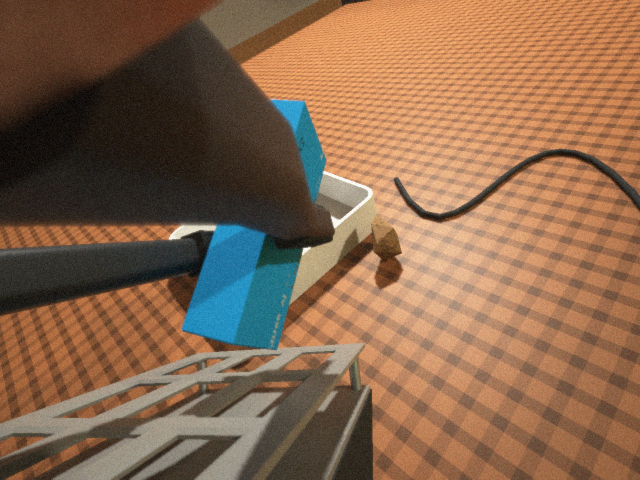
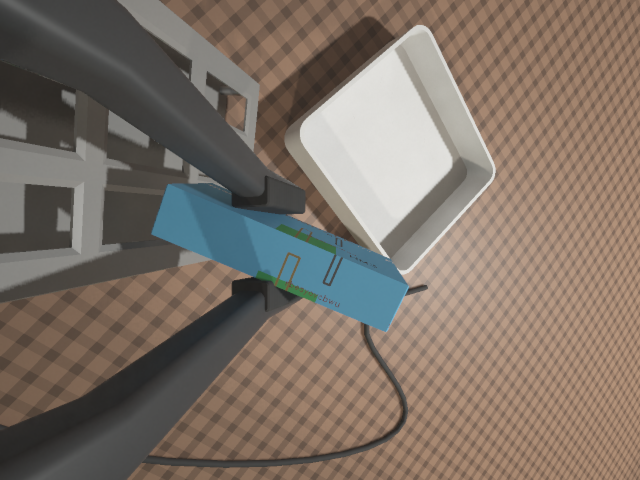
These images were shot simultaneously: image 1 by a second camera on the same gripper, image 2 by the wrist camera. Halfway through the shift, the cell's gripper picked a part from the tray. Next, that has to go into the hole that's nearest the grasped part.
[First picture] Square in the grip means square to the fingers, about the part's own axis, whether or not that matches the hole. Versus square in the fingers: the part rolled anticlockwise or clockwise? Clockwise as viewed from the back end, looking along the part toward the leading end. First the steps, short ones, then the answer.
Across its leading end, its midline runs from (213, 336) to (256, 348)
Square in the fingers, that would run from (216, 336) to (254, 347)
So it's rolled about 11° anticlockwise
So: Anticlockwise
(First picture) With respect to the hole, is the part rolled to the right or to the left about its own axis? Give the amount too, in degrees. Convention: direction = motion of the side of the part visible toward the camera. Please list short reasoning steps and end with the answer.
Across its leading end, its midline runs from (213, 336) to (256, 348)
Matched to the hole, that would run from (214, 336) to (256, 348)
So it's rolled about 2° to the right
So: 2° right
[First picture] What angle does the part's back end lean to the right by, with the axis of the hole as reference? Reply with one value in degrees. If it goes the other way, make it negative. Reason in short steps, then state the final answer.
Leading end at (234, 342)
50 mm back along its center line: (277, 196)
If it were straight, that would be at (223, 185)
The difference has a component of 54.2 px to the right
At about 3.01 px/mm, that's 54.2 / 3.01 = 18.0 mm
Its back end leans asin(18.0 / 50) = 21° that way, so its leading end points to the left
So: 21
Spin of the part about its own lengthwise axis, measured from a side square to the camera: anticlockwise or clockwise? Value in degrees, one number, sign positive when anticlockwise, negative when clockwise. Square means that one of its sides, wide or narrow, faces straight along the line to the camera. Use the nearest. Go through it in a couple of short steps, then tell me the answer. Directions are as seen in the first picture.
Across its leading end, its midline runs from (213, 336) to (256, 348)
Square to the camera, that would run from (210, 336) to (258, 347)
So it's rolled about 25° clockwise
So: -25
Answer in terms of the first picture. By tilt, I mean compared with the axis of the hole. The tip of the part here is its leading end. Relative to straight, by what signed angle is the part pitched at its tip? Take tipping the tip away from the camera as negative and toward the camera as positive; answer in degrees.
+5°
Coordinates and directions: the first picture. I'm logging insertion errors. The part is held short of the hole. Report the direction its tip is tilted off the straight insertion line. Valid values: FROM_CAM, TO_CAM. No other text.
TO_CAM
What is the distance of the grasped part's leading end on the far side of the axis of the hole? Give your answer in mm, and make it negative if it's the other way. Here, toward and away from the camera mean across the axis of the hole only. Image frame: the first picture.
1.5
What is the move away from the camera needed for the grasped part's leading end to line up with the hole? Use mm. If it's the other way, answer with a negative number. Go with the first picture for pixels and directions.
-1.5
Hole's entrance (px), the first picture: (261, 391)
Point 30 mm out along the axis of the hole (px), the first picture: (252, 292)
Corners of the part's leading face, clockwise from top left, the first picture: (183, 331), (237, 340), (275, 350), (231, 344)
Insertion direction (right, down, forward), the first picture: [0.11, 0.99, -0.13]
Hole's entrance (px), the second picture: (149, 218)
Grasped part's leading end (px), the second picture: (184, 204)
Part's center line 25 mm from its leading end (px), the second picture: (252, 233)
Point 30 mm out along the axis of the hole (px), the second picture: (223, 229)
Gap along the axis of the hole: 15.4 mm
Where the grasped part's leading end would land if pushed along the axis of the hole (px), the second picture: (146, 199)
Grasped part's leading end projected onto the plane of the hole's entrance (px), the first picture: (238, 394)
